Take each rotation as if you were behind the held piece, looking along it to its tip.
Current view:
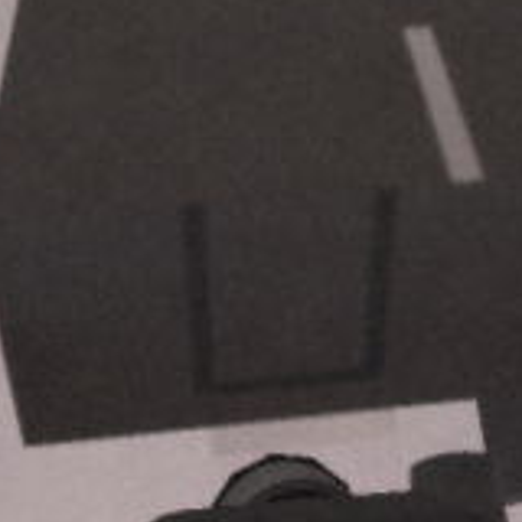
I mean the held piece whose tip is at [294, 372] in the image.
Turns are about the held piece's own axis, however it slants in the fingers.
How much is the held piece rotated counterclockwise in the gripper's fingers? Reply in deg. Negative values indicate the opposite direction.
7

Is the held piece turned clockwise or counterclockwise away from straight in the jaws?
Counterclockwise
